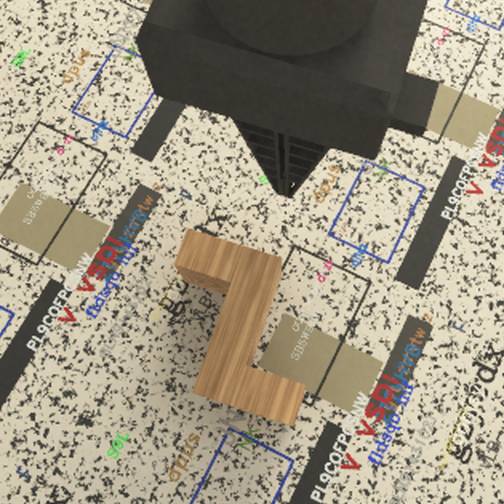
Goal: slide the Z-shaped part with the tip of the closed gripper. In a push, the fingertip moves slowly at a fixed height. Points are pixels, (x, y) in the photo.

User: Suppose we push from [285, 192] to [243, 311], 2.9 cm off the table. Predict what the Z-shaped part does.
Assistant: It slides along with almost no turn.
